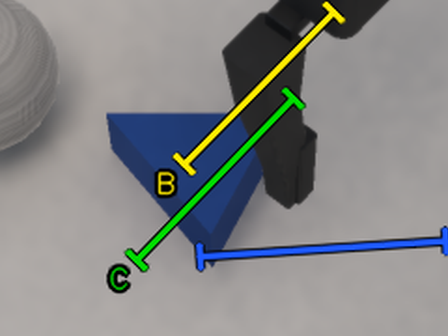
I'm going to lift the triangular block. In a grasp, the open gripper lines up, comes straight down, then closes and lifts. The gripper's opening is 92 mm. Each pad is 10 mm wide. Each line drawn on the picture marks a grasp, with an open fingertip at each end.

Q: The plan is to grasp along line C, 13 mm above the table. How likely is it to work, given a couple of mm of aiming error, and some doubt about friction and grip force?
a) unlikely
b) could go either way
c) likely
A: c
